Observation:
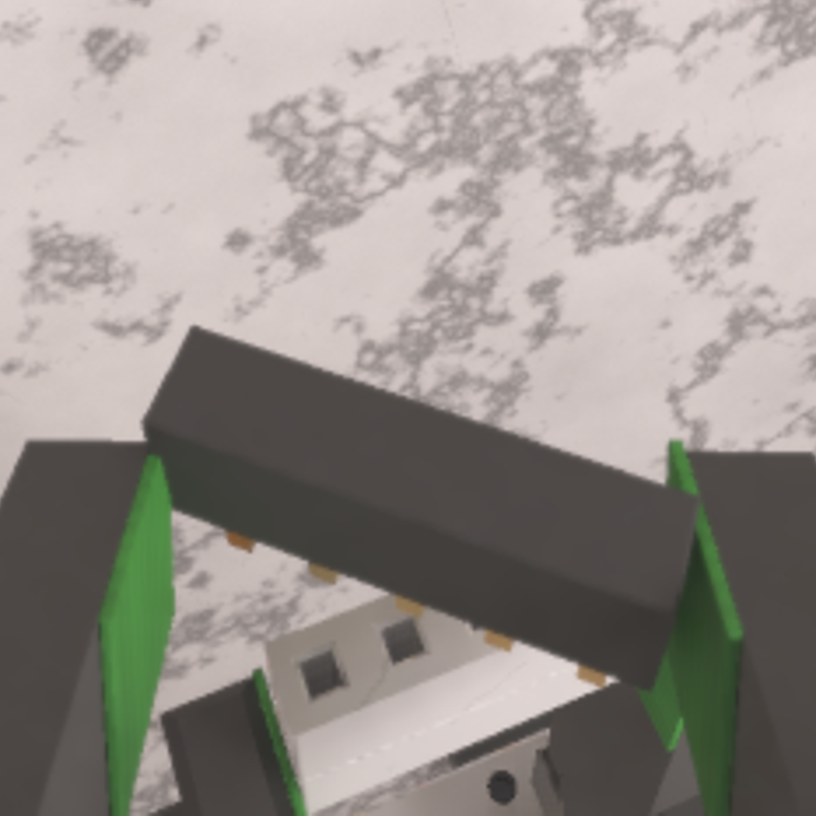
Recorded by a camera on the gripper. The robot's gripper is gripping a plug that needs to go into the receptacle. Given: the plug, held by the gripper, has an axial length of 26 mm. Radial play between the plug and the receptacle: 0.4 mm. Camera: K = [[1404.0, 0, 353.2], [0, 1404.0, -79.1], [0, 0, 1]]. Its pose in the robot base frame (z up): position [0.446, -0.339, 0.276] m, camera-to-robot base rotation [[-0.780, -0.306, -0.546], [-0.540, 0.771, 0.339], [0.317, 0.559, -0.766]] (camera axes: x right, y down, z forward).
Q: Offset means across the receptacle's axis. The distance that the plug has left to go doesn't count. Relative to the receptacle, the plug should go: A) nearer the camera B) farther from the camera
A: B

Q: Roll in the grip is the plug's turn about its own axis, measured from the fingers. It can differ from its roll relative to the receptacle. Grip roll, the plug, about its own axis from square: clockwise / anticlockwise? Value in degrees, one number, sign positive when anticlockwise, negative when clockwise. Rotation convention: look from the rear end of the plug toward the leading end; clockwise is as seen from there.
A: -19

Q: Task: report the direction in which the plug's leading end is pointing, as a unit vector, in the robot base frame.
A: [-0.62, 0.78, -0.10]

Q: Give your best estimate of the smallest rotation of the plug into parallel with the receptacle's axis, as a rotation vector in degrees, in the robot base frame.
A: [0, 0, 0]

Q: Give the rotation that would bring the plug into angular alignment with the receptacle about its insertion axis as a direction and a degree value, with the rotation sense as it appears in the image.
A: anticlockwise 42 deg

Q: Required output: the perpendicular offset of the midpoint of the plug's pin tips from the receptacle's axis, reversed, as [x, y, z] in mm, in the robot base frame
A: [-5.7, -4.6, -1.1]

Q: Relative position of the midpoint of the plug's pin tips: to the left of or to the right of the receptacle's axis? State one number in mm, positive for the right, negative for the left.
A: -6.2

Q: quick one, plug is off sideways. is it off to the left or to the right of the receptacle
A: to the left
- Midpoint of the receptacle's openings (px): (481, 606)
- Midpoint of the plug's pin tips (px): (412, 600)
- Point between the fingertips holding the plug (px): (415, 526)
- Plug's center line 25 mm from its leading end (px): (413, 465)
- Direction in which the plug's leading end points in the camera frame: [0.03, 0.73, 0.68]
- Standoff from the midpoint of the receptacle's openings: 10.2 mm
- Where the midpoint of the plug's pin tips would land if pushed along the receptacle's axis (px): (412, 644)
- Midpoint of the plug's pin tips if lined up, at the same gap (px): (485, 560)
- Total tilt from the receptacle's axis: 0°
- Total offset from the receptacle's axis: 7.4 mm
